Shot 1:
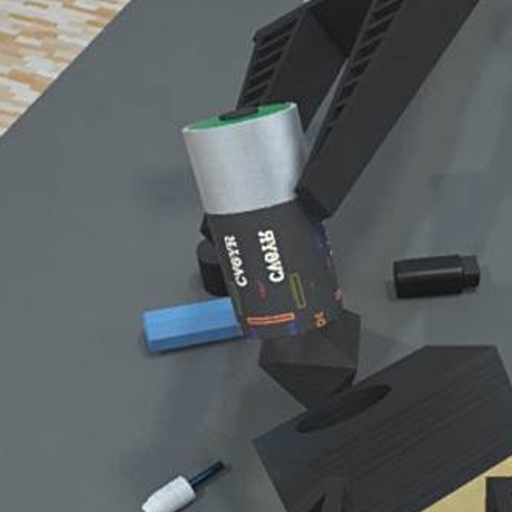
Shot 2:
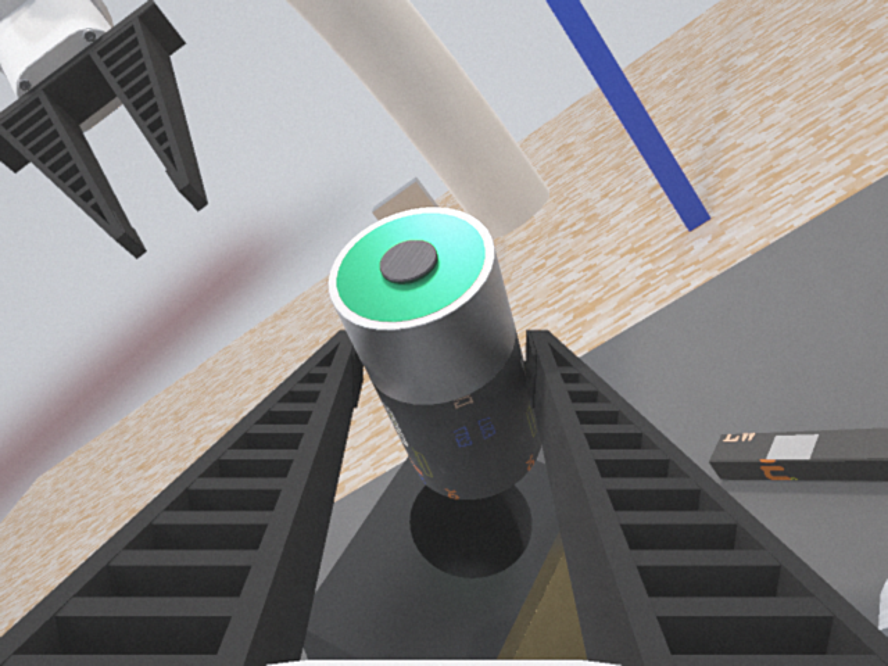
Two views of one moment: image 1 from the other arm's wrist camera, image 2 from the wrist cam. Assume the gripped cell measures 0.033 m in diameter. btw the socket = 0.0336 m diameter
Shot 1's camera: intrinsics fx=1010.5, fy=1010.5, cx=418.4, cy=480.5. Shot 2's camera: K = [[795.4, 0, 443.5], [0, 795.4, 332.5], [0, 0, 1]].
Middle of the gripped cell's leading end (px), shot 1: [292, 320]
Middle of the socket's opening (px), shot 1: [343, 408]
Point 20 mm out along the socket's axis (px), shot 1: [316, 351]
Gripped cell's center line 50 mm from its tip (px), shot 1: [249, 155]
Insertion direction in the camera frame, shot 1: [0.39, 0.87, 0.32]
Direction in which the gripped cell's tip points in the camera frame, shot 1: [0.19, 0.87, 0.45]
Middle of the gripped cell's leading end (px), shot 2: [476, 441]
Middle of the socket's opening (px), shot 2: [470, 520]
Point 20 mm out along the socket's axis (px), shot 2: [472, 480]
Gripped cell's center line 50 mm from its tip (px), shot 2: [424, 302]
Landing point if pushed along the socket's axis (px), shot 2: [472, 508]
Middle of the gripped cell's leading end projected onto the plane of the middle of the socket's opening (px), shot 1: [335, 413]

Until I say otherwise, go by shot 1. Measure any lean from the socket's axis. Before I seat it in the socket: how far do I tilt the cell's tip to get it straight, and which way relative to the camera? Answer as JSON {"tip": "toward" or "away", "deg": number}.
{"tip": "toward", "deg": 9}

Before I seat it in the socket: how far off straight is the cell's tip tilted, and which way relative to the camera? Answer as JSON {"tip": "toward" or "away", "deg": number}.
{"tip": "away", "deg": 9}

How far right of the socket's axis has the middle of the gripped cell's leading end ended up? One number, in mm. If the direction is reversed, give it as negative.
-2.8

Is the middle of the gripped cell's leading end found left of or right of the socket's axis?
Left

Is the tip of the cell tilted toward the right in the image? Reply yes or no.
no

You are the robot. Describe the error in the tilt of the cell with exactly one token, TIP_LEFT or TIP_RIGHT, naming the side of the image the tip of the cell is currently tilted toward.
TIP_LEFT

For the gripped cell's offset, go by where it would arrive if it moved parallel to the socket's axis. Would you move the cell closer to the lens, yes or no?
No

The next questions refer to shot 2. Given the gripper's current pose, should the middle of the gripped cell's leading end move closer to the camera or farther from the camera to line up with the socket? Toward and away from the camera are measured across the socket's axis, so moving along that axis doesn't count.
Closer
